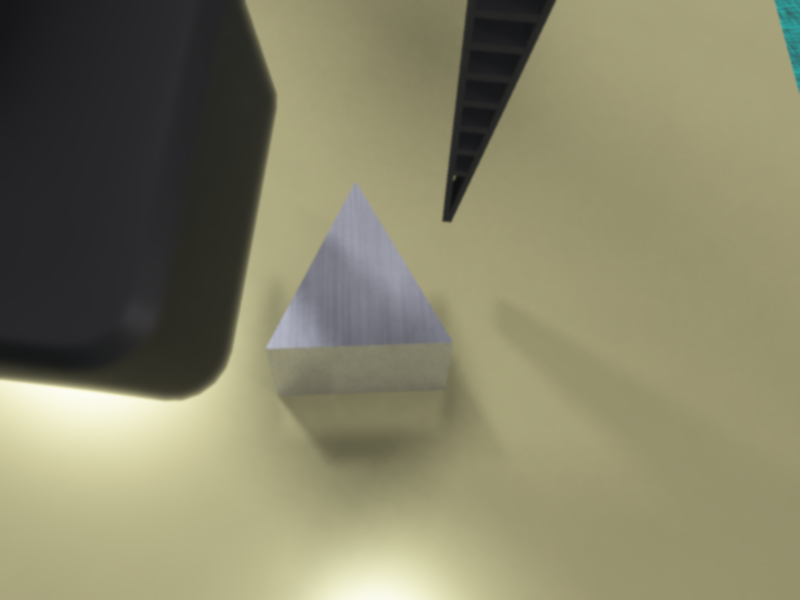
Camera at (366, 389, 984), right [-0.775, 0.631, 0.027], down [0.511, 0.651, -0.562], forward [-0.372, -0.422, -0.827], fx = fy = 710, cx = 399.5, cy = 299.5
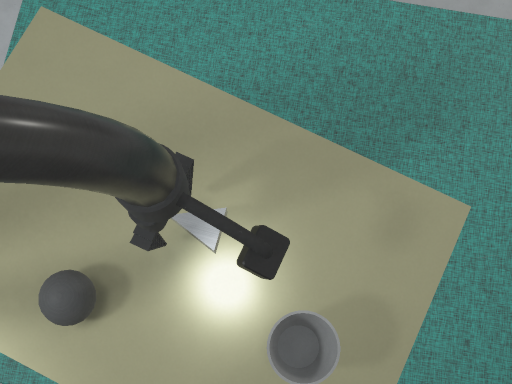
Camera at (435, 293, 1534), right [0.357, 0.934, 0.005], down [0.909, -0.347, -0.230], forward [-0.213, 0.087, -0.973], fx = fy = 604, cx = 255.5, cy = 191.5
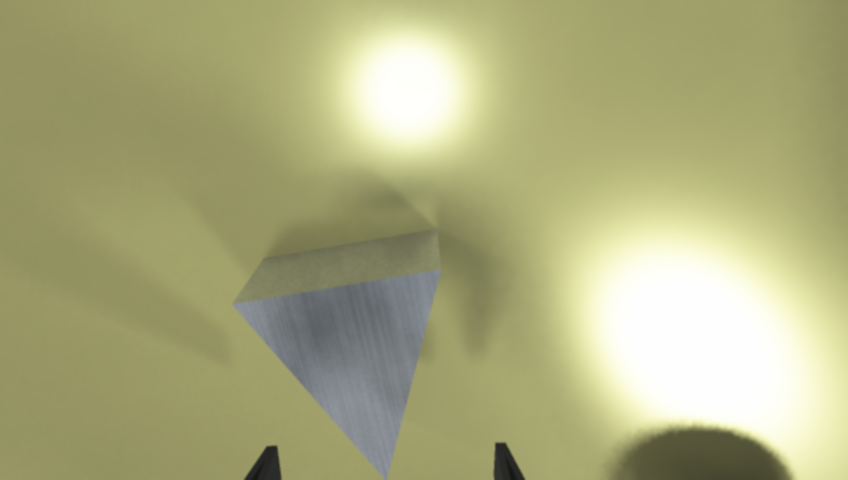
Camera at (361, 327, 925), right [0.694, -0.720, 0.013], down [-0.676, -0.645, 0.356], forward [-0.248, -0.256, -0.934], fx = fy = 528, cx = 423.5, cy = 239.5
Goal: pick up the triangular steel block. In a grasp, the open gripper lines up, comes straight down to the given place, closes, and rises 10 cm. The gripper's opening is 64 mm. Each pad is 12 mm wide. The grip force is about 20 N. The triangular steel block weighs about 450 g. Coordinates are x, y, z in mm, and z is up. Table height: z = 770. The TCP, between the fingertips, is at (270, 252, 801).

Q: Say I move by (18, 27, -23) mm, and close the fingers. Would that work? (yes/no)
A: yes

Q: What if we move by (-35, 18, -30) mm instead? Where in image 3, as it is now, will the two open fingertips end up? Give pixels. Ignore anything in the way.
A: (200, 428) and (379, 426)

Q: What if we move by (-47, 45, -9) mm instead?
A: (80, 449) and (284, 446)
